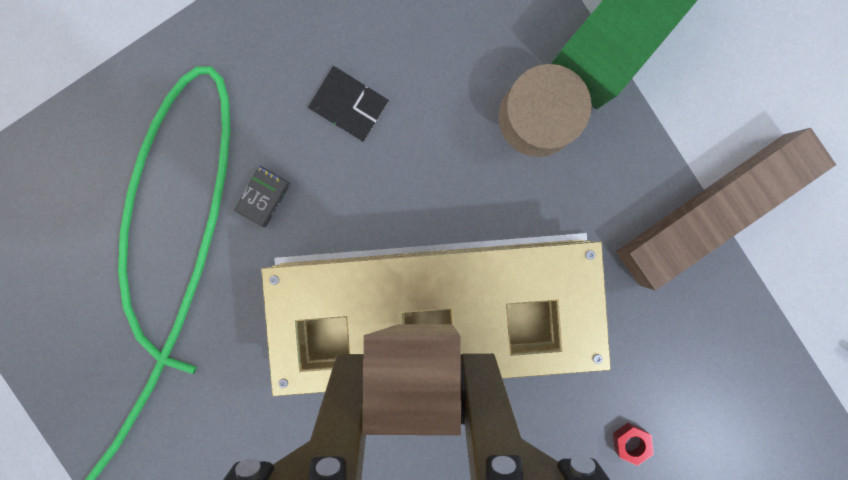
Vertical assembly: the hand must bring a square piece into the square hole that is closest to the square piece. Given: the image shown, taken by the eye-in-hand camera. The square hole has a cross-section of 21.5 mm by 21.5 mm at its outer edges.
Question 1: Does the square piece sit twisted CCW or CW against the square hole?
It sits twisted 4° CW.
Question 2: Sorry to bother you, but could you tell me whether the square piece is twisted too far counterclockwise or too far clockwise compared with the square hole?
Clockwise
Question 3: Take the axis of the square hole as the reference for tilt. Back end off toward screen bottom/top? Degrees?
Toward screen top, 8°
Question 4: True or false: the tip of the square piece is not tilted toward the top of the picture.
True
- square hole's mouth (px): [428, 335]
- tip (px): [425, 352]
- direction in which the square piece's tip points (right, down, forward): [0.03, 0.12, 0.99]
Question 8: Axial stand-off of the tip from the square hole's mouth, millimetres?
Unclear when looking along the axis: about 13 to 40 mm. A side view would settle it.
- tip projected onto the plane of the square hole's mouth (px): [425, 336]
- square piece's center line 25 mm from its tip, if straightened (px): [424, 367]
